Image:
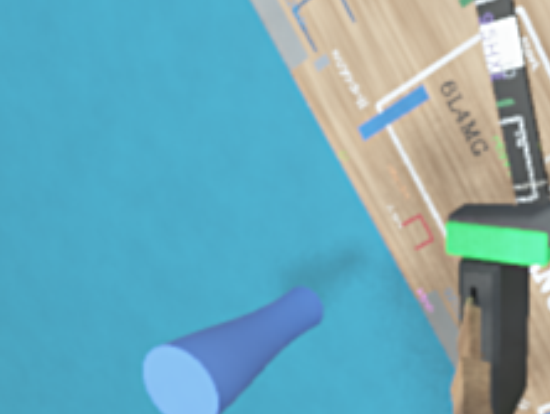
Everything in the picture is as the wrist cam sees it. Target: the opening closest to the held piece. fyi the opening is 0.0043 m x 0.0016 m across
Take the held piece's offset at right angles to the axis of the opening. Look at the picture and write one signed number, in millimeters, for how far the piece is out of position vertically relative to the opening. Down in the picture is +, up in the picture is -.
+1 mm
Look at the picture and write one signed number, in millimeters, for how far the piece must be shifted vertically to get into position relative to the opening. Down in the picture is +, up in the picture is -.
-1 mm
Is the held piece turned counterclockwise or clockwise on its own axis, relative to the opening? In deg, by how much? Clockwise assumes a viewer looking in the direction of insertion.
Hard to tell from this view: somewhere between 33° clockwise and 11° counterclockwise. I'd look again from closer, or from another side.
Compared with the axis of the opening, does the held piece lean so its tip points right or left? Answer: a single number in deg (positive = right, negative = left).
-17
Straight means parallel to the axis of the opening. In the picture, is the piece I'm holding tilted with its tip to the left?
Yes
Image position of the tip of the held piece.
[468, 303]
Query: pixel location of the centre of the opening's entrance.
[473, 294]
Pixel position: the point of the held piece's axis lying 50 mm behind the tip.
[471, 400]
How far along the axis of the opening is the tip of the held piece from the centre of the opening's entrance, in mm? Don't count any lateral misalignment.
3 mm
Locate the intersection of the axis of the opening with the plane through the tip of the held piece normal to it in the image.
[470, 299]
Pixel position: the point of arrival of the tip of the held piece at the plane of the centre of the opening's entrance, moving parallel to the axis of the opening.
[471, 299]
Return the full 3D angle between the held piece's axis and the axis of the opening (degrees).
17°
